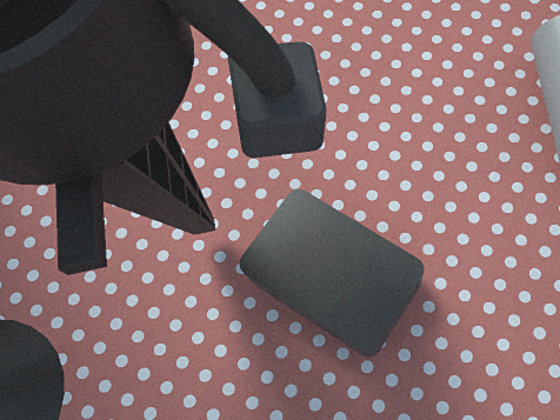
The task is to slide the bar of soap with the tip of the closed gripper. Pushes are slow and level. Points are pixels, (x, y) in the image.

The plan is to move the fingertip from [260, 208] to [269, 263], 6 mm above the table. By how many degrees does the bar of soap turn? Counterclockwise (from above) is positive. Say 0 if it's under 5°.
19

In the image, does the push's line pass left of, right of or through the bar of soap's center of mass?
Left of it

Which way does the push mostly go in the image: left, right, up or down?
down
